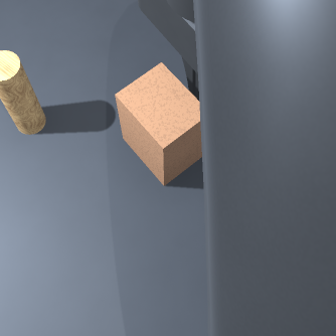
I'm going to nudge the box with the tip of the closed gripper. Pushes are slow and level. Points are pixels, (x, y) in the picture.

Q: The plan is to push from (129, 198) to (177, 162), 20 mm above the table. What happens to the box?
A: It slides, and turns counterclockwise by about 30° (seen from above).
